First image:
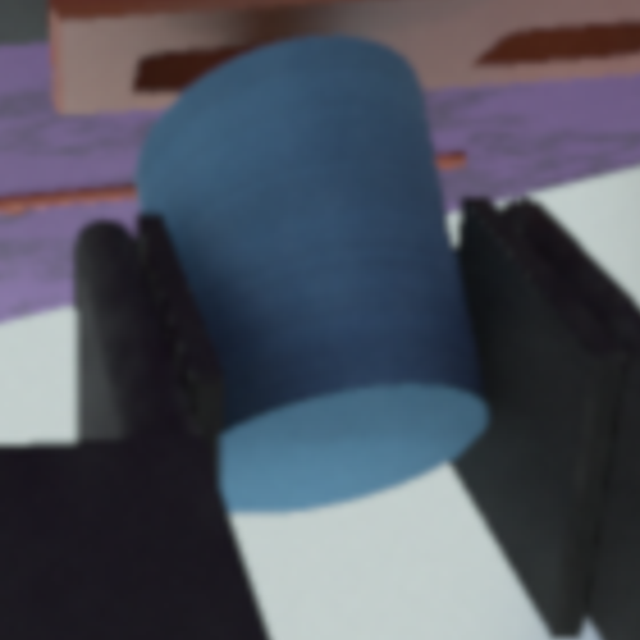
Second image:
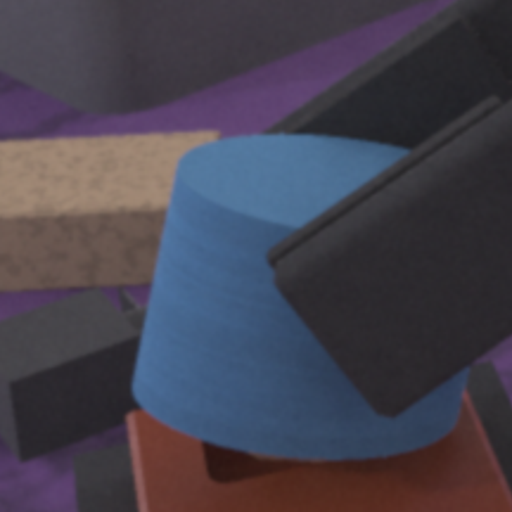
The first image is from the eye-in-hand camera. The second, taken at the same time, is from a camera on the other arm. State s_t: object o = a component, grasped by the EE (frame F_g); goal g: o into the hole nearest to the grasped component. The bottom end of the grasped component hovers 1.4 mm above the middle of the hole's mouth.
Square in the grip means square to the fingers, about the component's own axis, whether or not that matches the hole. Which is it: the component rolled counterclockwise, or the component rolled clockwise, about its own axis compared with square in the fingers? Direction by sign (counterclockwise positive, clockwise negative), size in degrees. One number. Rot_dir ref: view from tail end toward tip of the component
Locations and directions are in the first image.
0.5
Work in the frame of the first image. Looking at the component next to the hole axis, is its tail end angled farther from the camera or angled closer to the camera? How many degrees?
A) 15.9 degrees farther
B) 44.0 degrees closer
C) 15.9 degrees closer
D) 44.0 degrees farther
C
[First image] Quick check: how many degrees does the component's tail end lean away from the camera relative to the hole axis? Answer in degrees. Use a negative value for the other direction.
-15.9
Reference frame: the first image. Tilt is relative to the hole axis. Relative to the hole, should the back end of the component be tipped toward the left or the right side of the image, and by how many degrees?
Toward the left side, 5.3 degrees
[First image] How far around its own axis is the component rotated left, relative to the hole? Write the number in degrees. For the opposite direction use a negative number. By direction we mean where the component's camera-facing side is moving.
-4.1
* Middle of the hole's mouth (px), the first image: (213, 70)
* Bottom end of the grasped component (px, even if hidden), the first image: (263, 82)
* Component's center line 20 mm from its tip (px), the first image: (301, 306)
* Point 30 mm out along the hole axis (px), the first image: (235, 428)
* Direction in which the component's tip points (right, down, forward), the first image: [-0.10, -0.95, 0.29]
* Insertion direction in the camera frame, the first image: [-0.06, -1.00, 0.01]
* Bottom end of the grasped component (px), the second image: (288, 445)
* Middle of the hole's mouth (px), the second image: (283, 437)
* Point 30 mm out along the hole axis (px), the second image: (255, 199)
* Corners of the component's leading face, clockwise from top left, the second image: (251, 428), (321, 433), (325, 462), (253, 458)
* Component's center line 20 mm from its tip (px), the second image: (323, 287)
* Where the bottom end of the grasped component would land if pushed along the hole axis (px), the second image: (289, 456)
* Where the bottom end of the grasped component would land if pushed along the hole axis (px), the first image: (262, 66)
